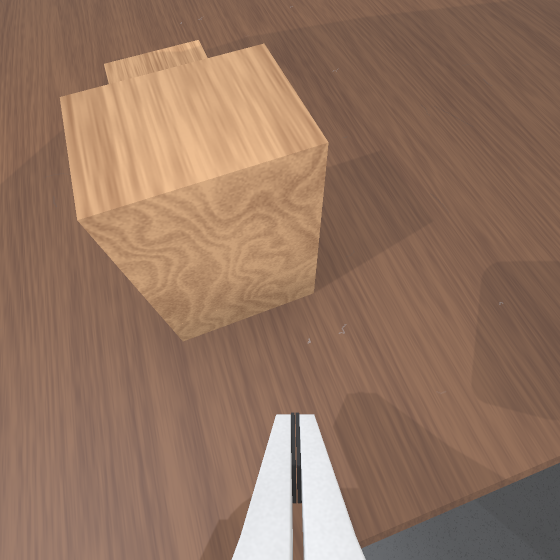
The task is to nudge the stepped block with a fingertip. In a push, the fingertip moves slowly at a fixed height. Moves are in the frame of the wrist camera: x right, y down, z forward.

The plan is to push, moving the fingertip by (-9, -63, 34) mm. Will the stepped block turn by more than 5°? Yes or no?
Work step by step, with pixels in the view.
The push goes from (295, 430) to (264, 209).
In the view, it goes mostly up.
The center of mass is at (199, 176). Projected to the push's height, it's at (196, 167).
The push's line passes right of the center of mass.
Pushing up, right of the center of mass, turns it counterclockwise.
Answer: Yes
